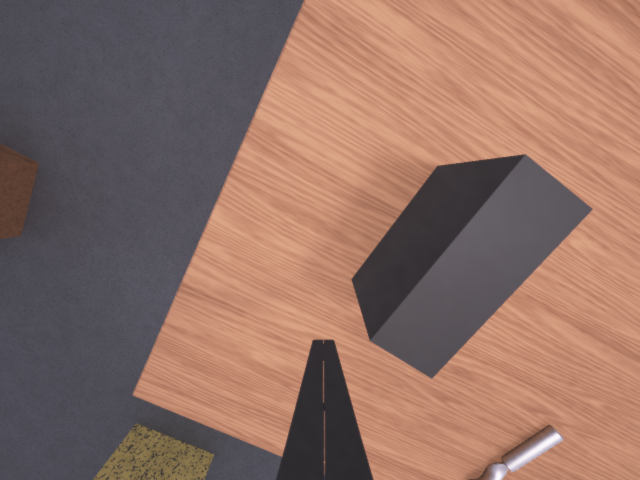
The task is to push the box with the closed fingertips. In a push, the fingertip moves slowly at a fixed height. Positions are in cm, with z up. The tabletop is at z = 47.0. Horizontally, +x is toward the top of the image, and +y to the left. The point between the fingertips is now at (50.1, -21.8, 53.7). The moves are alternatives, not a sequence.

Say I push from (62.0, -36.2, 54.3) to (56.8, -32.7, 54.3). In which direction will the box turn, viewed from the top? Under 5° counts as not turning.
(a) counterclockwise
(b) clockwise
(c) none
b

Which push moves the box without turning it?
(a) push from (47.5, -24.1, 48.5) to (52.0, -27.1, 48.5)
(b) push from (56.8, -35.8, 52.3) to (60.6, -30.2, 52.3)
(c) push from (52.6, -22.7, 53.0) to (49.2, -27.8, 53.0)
(a)
